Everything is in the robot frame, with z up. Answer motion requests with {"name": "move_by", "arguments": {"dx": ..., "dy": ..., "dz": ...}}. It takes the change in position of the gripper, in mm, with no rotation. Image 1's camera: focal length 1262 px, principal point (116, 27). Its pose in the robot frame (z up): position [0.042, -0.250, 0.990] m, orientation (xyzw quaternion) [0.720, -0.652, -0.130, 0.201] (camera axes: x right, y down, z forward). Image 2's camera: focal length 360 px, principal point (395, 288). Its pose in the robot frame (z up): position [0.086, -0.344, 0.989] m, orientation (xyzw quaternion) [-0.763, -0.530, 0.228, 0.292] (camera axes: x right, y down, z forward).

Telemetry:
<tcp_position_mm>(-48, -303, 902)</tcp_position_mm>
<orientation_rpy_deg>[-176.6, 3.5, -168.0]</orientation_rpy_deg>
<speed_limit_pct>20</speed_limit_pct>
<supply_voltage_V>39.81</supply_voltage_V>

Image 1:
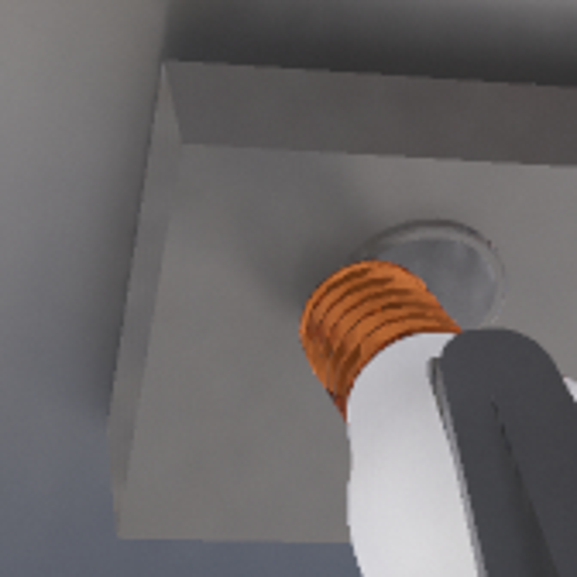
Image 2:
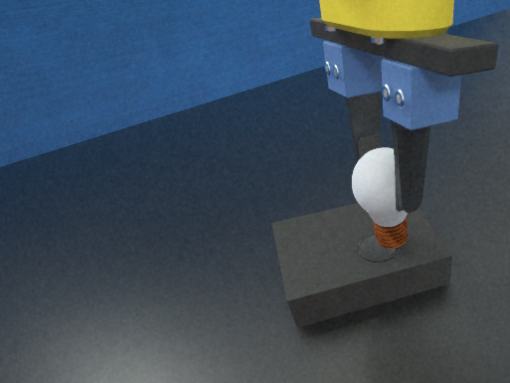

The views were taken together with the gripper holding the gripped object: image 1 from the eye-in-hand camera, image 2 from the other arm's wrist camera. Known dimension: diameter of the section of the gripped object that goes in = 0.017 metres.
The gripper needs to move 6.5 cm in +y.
{"name": "move_by", "arguments": {"dx": 0, "dy": 65, "dz": 0}}

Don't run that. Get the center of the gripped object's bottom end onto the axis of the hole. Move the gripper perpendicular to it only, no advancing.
{"name": "move_by", "arguments": {"dx": 1, "dy": -8, "dz": 0}}
